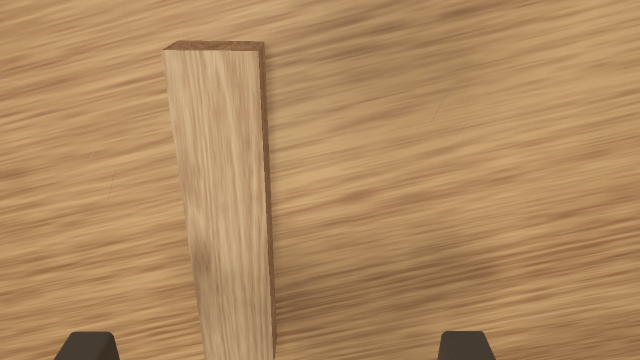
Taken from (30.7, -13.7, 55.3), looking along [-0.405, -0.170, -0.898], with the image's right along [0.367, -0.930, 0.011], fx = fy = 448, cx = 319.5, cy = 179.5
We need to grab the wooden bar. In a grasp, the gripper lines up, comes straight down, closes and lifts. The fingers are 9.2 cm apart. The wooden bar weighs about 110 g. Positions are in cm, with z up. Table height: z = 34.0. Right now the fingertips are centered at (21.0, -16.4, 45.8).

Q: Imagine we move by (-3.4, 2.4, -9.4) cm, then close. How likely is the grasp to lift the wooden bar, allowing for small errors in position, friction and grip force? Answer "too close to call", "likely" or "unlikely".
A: too close to call
